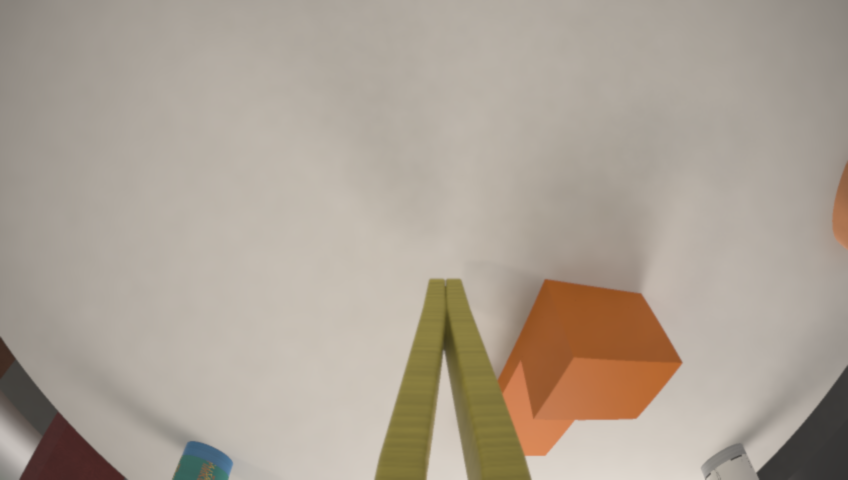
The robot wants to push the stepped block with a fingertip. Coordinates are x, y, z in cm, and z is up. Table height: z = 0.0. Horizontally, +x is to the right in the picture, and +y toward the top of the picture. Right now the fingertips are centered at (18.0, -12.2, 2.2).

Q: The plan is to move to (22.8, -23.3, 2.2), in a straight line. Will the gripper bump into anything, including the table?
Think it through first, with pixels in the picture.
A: Path of the gripper's tip: (444, 303) to (517, 443)
Height above the table: 2.2 cm to 2.2 cm
Nothing is in the way.
Answer: No
